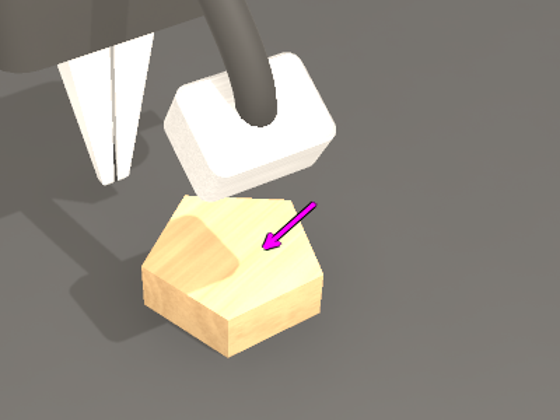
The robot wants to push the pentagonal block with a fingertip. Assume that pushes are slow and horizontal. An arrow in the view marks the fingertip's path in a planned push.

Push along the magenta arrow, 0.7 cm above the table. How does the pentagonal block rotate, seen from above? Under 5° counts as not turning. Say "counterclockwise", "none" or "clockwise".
none
